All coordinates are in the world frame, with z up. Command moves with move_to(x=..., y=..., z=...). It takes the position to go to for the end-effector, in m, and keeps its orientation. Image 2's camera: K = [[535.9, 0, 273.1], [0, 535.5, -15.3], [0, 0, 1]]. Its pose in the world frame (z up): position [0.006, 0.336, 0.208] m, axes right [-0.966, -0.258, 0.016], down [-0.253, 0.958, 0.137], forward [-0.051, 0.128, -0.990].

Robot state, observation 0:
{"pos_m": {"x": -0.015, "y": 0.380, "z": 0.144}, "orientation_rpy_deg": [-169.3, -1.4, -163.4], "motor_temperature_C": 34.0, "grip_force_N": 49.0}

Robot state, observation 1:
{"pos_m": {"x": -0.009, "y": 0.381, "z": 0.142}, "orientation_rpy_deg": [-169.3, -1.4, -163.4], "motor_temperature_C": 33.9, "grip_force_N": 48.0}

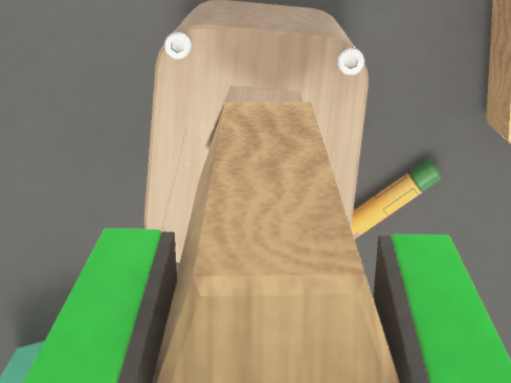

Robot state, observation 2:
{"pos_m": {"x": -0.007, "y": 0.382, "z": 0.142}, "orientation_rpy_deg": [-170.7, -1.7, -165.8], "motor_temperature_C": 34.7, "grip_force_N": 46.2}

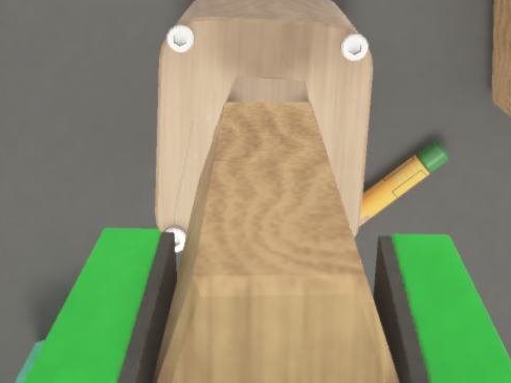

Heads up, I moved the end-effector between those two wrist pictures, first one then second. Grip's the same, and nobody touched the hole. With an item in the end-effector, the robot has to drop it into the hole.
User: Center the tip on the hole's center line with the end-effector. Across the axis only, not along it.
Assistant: move_to(x=-0.009, y=0.387, z=0.142)
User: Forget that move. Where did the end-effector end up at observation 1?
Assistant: {"x": -0.009, "y": 0.381, "z": 0.142}
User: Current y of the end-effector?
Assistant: 0.382 m
